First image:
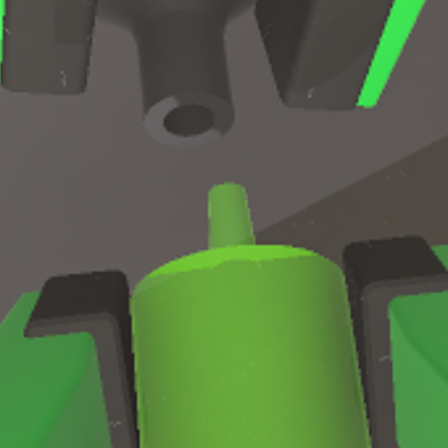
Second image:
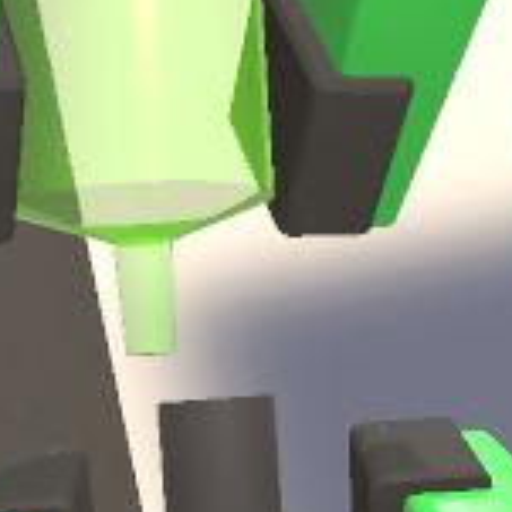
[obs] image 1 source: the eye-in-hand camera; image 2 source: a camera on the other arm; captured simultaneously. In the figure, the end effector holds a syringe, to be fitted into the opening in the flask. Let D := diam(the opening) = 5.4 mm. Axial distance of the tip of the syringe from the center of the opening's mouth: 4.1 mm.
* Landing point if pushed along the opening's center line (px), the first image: [222, 161]
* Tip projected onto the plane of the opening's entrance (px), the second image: [154, 403]
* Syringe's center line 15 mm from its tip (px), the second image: [138, 171]
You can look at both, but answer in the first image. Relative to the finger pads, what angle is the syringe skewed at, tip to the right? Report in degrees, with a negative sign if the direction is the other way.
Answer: 0
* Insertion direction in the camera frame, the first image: [-0.10, -0.91, 0.41]
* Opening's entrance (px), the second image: [215, 398]
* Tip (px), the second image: [150, 354]
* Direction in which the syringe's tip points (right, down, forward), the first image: [-0.09, -0.91, 0.39]
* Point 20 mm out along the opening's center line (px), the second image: [197, 140]
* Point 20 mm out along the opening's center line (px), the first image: [209, 296]
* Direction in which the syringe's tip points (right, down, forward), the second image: [0.07, 1.00, 0.06]
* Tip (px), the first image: [226, 193]
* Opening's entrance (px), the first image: [189, 120]
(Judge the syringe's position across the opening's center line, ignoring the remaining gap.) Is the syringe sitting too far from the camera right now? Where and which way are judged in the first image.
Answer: Yes
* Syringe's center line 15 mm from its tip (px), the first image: [240, 320]
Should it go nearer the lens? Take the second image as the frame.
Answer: Yes
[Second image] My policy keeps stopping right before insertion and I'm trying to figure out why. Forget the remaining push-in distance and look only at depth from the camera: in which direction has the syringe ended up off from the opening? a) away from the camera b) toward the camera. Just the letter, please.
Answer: a
